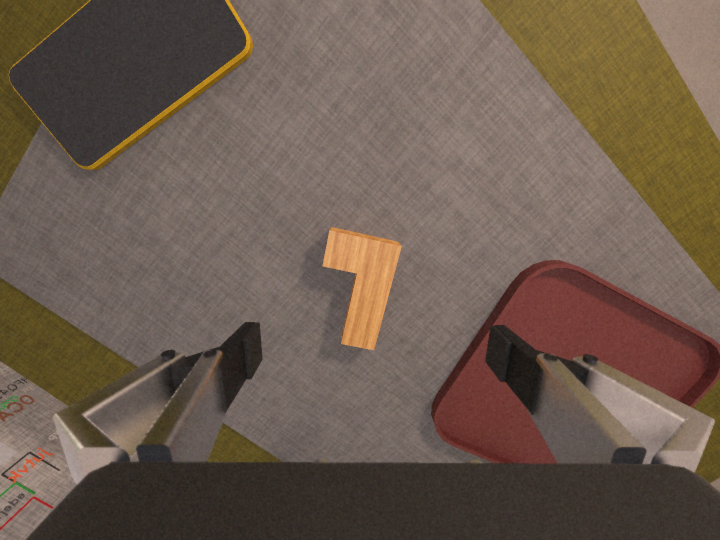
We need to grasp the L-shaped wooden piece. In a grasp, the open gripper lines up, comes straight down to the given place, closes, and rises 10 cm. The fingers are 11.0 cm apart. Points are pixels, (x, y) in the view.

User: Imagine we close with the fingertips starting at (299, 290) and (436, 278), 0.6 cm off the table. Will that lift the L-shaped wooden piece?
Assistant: Yes
